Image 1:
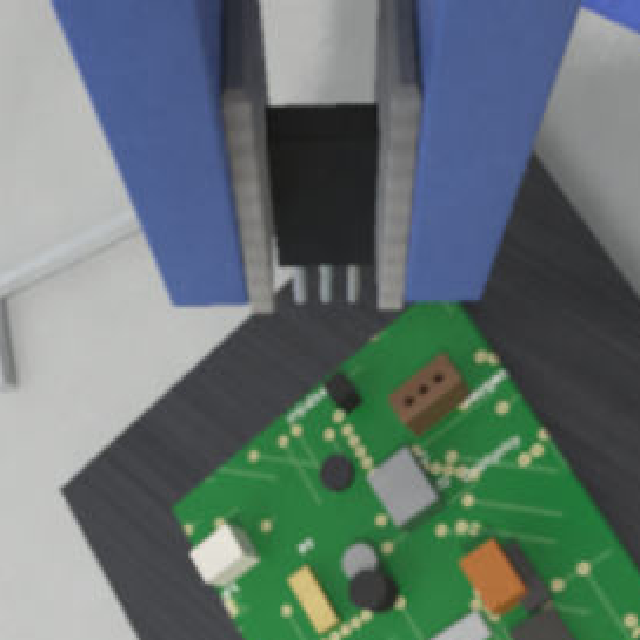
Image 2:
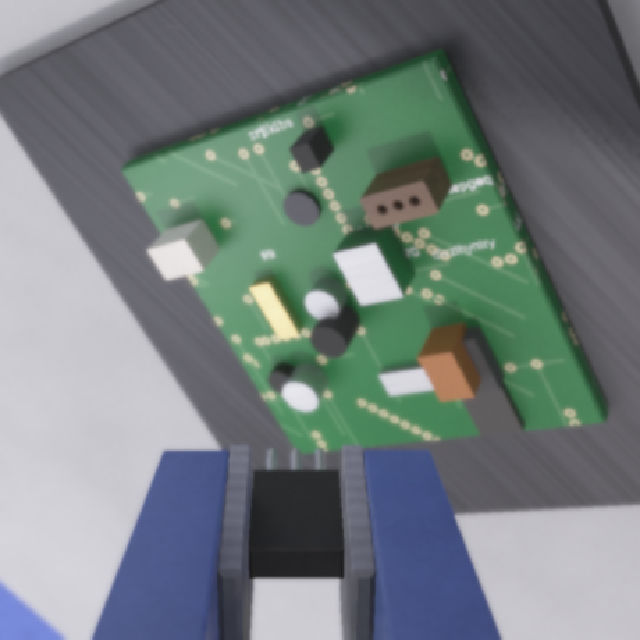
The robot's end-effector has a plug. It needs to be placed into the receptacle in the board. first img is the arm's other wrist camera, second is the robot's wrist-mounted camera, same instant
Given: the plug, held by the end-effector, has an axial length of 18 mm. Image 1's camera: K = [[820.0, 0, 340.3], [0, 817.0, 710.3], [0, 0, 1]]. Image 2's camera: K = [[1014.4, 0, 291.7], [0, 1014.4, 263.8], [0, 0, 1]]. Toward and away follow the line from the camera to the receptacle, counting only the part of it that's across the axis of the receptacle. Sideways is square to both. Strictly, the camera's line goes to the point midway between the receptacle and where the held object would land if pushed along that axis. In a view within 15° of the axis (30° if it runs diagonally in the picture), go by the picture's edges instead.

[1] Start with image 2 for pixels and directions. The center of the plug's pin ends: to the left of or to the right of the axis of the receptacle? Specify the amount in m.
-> Right, 0.004 m

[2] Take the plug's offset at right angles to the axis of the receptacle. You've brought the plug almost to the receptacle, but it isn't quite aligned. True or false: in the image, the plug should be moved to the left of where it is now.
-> True

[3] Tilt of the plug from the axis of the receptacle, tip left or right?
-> Left

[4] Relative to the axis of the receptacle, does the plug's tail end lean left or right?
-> Right

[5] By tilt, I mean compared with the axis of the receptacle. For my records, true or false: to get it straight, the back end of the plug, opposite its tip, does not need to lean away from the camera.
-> False

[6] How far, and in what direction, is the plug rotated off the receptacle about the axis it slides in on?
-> 27 degrees clockwise

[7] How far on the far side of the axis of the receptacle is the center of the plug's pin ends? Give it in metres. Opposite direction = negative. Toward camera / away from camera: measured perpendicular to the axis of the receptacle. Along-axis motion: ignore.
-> 0.004
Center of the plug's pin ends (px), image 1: [326, 298]
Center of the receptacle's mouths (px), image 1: [423, 388]
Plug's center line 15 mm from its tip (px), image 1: [323, 159]
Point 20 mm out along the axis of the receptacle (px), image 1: [374, 333]
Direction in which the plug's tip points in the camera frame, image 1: [0.00, 0.25, 0.97]
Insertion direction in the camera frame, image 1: [0.39, -0.02, 0.92]
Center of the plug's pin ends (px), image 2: [296, 452]
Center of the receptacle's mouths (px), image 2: [398, 205]
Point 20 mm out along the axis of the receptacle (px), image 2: [344, 292]
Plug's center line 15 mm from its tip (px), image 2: [296, 541]
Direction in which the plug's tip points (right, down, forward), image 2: [0.00, -0.38, 0.92]
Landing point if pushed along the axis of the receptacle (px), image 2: [414, 243]
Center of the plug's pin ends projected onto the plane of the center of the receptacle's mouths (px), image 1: [442, 424]

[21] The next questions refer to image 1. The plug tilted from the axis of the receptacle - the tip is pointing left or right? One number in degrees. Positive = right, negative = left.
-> -22
